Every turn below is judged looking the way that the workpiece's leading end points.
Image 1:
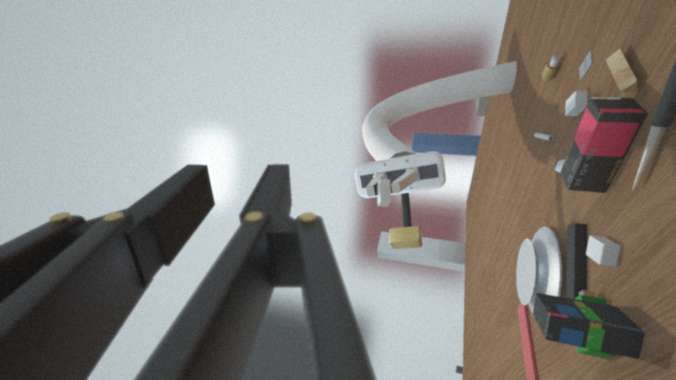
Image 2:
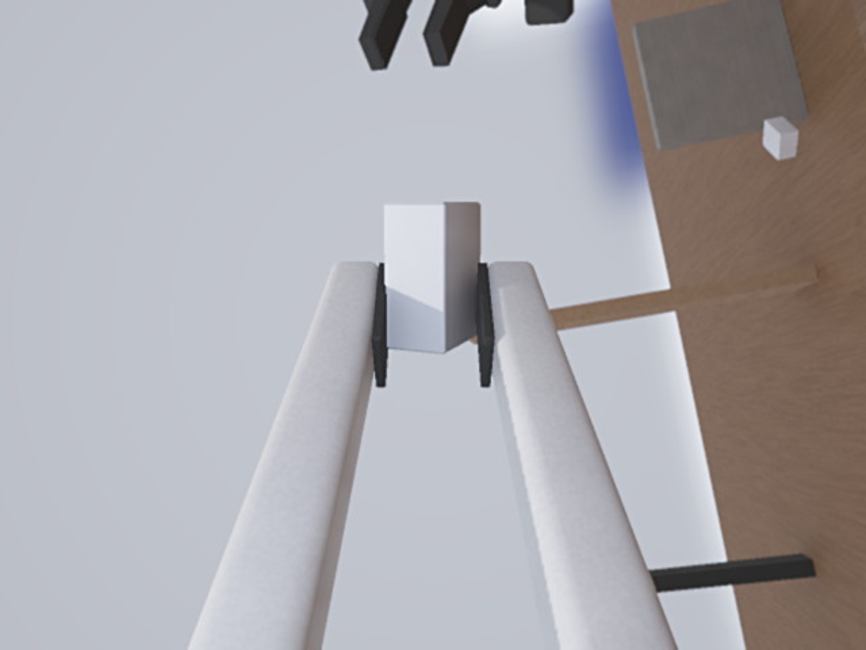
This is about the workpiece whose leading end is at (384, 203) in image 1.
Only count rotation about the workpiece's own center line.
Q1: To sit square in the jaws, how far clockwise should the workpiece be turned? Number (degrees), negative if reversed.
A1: 24
